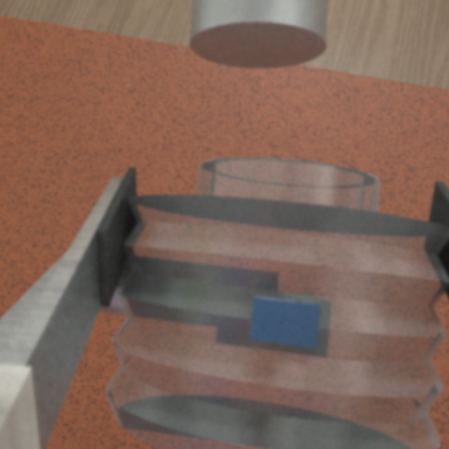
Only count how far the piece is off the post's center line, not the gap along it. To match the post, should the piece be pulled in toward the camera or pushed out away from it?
Pulled in

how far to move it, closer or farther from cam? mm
closer, 1.9 mm

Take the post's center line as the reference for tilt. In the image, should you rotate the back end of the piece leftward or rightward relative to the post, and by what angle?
Rightward, 3°

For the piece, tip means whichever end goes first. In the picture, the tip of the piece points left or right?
right

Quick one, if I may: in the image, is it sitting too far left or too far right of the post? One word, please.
right

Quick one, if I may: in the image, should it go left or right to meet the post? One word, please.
left
